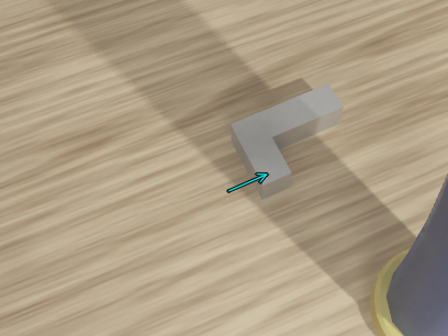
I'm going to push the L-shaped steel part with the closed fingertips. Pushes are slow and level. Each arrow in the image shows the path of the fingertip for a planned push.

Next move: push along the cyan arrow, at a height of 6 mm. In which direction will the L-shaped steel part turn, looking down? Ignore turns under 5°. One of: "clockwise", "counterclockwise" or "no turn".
counterclockwise

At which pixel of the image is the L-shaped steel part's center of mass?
[281, 136]

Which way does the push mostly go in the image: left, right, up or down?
right

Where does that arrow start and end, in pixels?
From [228, 191] to [266, 174]
